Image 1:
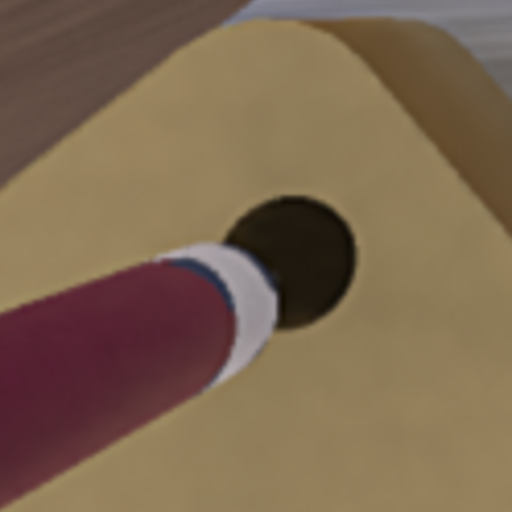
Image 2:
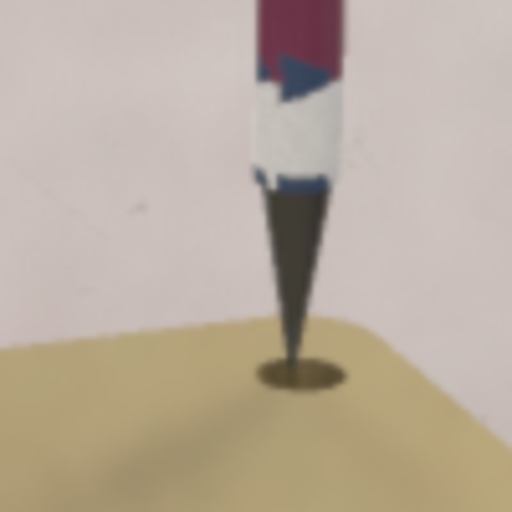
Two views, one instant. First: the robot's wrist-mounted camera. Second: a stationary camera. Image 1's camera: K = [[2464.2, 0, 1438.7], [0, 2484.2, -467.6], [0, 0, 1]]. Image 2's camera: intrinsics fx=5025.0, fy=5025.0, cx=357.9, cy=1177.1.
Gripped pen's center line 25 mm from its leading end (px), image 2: [299, 88]
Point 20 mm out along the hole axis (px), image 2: [306, 154]
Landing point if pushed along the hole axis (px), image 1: [277, 279]
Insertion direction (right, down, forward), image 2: [-0.03, 0.87, 0.50]
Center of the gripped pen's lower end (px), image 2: [292, 365]
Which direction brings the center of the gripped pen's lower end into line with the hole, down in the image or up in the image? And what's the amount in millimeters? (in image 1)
Up, 1.0 mm
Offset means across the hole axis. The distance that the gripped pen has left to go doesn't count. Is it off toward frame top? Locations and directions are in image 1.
No
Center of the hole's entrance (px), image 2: [300, 374]
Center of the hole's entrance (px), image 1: [287, 263]
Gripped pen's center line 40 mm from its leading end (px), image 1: [79, 370]
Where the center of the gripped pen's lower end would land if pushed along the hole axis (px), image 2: [291, 377]
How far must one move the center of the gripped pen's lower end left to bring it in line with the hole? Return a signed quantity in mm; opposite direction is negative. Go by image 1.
-0.5
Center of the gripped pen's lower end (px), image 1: [273, 281]
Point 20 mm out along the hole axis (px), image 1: [206, 298]
